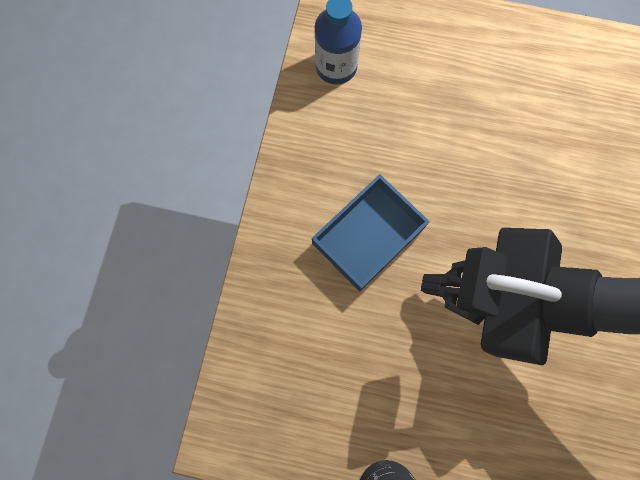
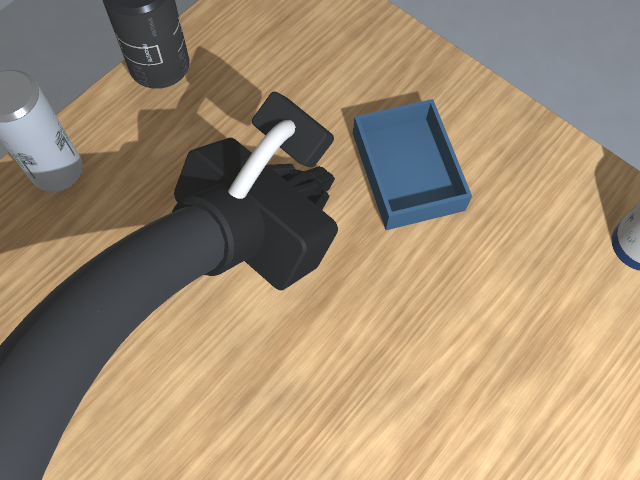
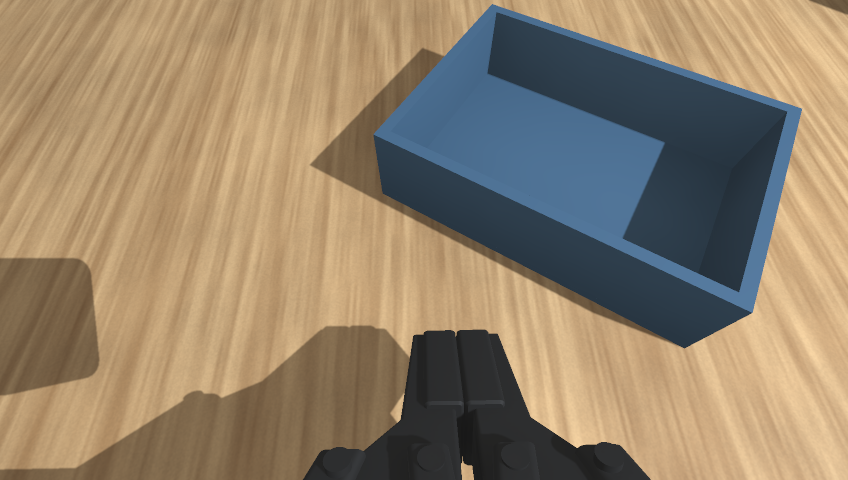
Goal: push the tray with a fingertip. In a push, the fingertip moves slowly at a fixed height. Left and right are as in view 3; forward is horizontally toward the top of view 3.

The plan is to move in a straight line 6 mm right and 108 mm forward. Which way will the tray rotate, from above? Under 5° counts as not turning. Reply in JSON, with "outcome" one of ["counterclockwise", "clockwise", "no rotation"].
{"outcome": "clockwise"}
